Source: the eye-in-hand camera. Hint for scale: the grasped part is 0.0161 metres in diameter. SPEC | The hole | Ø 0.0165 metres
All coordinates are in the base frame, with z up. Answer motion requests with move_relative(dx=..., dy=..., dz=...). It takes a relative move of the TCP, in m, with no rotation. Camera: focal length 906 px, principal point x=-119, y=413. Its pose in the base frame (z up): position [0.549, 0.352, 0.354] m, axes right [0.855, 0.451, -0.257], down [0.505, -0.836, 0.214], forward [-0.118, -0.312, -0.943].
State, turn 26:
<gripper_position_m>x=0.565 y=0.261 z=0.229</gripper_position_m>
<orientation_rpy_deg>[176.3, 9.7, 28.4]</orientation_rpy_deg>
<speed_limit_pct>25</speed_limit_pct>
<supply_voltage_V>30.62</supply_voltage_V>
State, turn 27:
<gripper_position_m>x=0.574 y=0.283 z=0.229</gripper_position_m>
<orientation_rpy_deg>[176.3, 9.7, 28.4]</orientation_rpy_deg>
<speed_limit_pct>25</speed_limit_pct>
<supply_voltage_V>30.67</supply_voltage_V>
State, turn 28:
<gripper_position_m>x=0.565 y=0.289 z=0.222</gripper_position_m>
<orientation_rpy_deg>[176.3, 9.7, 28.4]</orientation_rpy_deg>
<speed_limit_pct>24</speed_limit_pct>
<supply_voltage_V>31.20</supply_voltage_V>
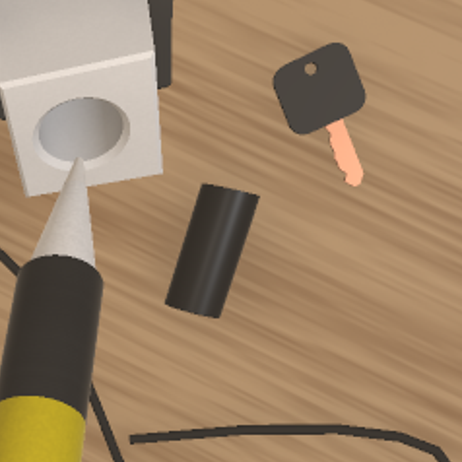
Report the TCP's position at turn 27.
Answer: x=0.574 y=0.283 z=0.229
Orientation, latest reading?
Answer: [176.3, 9.7, 28.4]
